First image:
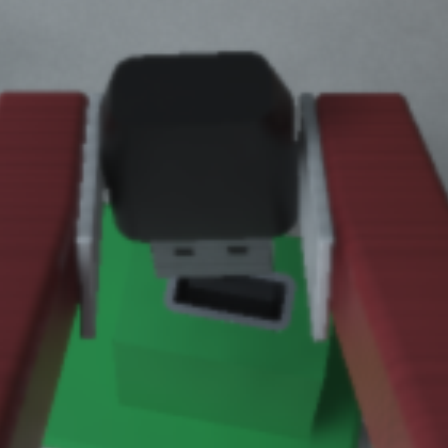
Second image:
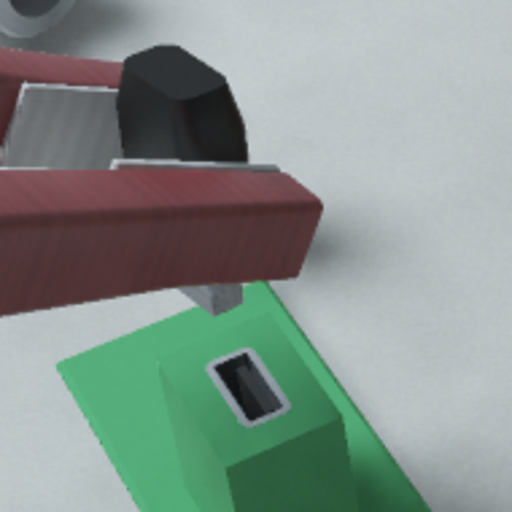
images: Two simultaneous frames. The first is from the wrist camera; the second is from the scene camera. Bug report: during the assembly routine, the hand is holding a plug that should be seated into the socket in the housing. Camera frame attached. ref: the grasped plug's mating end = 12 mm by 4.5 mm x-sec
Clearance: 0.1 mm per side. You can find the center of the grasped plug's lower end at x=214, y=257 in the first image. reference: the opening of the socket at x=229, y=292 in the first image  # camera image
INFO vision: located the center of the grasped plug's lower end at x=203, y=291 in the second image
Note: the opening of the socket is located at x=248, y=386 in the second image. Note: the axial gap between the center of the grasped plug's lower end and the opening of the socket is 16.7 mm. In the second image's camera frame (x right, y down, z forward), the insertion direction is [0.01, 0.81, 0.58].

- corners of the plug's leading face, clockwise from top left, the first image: x=156, y=239, x=272, y=236, x=273, y=275, x=155, y=279
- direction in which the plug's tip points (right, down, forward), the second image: [-0.01, 0.89, 0.46]
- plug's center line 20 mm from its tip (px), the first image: x=200, y=157
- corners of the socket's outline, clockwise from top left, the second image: x=212, y=366, x=246, y=352, x=284, y=407, x=249, y=422
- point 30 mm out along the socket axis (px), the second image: x=212, y=209
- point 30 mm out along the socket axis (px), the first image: x=239, y=183
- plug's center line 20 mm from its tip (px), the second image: x=185, y=154
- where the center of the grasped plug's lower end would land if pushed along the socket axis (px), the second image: x=223, y=387

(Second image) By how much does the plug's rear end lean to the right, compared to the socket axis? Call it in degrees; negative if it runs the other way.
3

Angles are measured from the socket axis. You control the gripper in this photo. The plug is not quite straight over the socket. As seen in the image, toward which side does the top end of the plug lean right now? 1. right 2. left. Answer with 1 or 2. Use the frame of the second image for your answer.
1
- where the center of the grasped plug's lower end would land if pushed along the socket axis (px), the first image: x=210, y=312

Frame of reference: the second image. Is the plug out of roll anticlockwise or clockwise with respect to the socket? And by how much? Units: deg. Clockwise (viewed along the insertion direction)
11 degrees anticlockwise

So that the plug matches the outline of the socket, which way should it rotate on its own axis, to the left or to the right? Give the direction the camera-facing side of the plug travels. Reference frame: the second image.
left

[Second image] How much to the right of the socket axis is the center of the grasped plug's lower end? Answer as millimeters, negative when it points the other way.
-3.0

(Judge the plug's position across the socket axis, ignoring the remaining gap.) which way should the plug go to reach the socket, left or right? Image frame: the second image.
right

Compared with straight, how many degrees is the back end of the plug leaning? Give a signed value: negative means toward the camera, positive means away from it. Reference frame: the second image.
+7°

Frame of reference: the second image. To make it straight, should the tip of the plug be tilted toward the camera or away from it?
The tip should be tilted 7° away from the camera.
